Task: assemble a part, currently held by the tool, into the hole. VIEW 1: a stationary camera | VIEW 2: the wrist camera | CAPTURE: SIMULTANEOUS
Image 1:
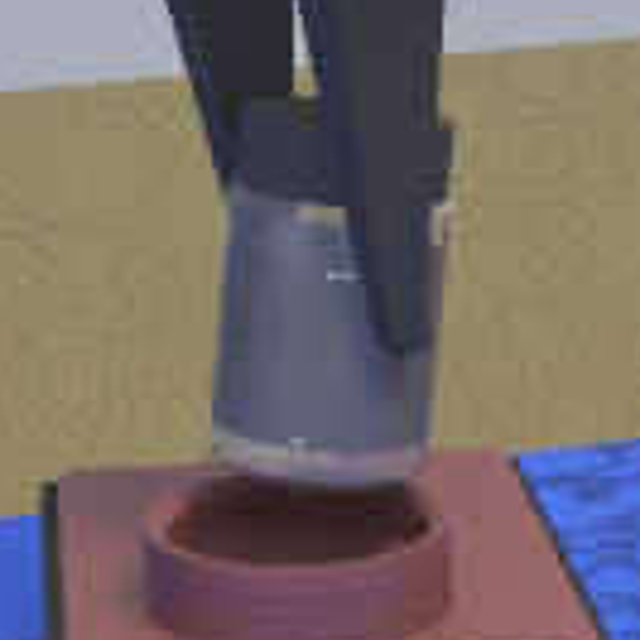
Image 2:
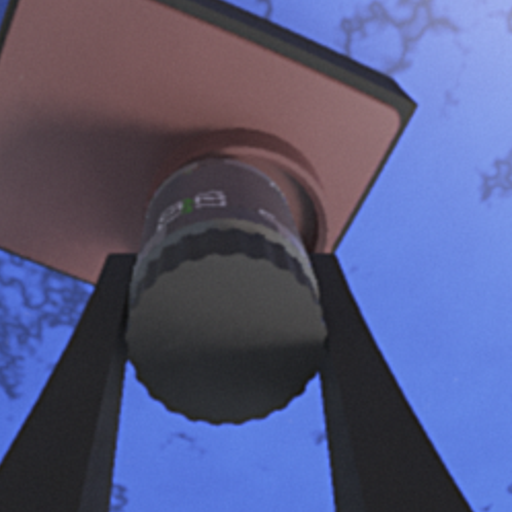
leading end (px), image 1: (316, 463)
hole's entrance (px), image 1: (297, 516)
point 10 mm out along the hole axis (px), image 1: (296, 458)
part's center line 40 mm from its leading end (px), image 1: (338, 227)
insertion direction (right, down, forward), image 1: [0.02, 0.95, 0.32]
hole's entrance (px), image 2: (238, 237)
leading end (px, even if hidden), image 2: (218, 227)
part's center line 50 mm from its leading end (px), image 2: (225, 322)
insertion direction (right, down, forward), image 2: [-0.01, -0.42, 0.91]
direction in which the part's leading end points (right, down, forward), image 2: [-0.03, -0.30, 0.95]
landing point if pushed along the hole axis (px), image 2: (218, 215)
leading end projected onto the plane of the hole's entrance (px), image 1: (317, 500)
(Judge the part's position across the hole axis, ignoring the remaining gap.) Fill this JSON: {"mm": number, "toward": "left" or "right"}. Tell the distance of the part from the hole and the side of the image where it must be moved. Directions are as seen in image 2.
{"mm": 4.9, "toward": "right"}
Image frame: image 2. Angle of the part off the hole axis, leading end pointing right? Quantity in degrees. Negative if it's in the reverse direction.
-1.2
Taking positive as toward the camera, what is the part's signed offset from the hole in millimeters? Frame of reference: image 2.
+6.8 mm
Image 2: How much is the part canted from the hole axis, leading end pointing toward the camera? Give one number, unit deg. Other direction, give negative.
-6.9
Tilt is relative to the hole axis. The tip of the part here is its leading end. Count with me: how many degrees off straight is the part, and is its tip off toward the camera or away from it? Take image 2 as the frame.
6.9 degrees, away from the camera.
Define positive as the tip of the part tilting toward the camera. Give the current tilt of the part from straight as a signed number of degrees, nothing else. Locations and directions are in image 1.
2.6
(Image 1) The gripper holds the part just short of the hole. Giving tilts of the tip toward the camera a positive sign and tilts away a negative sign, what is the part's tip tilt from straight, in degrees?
+2.6°
